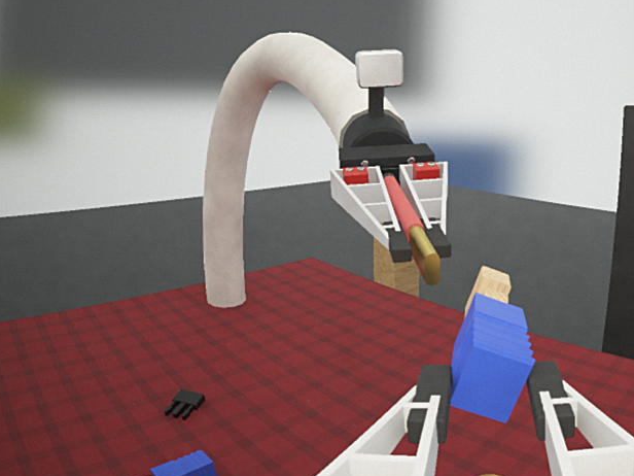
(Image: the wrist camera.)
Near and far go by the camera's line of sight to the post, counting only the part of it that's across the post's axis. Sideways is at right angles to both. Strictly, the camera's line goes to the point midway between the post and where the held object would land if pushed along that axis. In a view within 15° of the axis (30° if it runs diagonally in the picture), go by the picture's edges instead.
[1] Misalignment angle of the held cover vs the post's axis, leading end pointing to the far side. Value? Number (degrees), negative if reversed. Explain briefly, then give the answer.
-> Leading end at x=486, y=292
50 mm back along its center line: x=488, y=324
If it were straight, that would be at x=527, y=347
The difference has a component of 33.4 px to the near side
At about 1.76 px/mm, that's 33.4 / 1.76 = 19.0 mm
Its rear end leans asin(19.0 / 50) = 22° that way, so its leading end points to the far side
=> 22

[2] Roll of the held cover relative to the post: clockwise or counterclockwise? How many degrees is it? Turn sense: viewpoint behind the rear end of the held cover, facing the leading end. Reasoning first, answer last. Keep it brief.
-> Across its leading end, its midline runs from x=473, y=287 to x=500, y=296
Matched to the post, that would run from x=472, y=292 to x=501, y=291
So it's rolled about 23° clockwise
=> 23° clockwise

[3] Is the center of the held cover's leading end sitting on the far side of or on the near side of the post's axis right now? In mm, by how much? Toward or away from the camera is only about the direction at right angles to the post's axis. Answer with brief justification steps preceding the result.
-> Leading end at x=486, y=292, post at x=432, y=269
Gap along the axis ≈ 4.2 mm
Pushed straight on, it lands at x=484, y=288
Its miss has a component of 42.7 px to the far side
Scale that way ≈ 1.67 px/mm
Offset = 42.7 / 1.67 = 25.6 mm
=> 25.6 mm to the far side

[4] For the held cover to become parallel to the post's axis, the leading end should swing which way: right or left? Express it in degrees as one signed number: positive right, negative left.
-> -10

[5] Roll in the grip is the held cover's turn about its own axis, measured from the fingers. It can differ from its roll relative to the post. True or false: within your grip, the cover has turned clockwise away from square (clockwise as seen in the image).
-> True

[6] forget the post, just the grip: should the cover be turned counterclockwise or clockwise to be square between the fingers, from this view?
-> counterclockwise
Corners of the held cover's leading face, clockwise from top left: x=482, y=265, x=509, y=275, x=491, y=318, x=464, y=308
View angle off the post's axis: 31°
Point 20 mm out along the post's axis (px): x=443, y=290
